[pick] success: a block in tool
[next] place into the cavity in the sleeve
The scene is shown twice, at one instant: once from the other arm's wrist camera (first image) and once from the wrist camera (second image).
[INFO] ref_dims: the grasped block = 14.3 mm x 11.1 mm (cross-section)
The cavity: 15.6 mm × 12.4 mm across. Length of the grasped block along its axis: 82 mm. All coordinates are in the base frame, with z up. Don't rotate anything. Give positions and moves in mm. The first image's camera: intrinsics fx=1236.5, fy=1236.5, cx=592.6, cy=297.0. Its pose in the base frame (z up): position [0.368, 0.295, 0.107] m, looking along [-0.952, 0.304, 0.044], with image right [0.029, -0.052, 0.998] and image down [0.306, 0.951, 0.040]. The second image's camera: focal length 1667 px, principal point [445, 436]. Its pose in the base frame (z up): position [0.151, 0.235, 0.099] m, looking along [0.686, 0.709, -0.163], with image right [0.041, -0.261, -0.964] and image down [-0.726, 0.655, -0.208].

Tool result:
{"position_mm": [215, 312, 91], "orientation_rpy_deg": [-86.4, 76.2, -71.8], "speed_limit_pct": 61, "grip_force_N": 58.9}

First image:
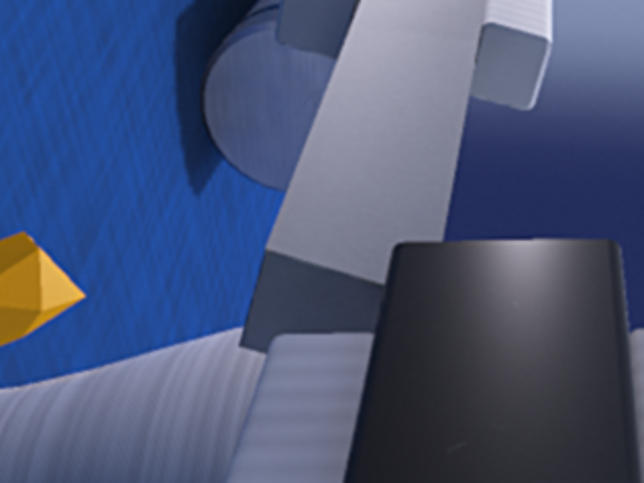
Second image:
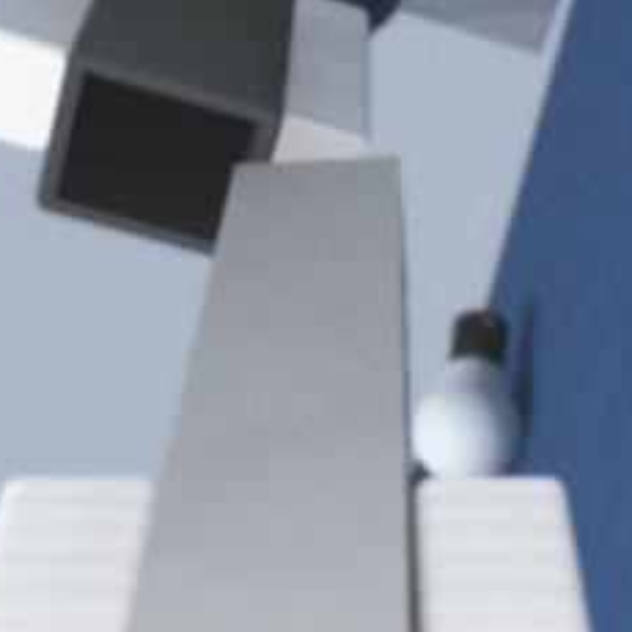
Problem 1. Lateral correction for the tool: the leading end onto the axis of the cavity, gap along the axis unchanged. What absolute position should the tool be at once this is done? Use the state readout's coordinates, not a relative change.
[215, 310, 106]
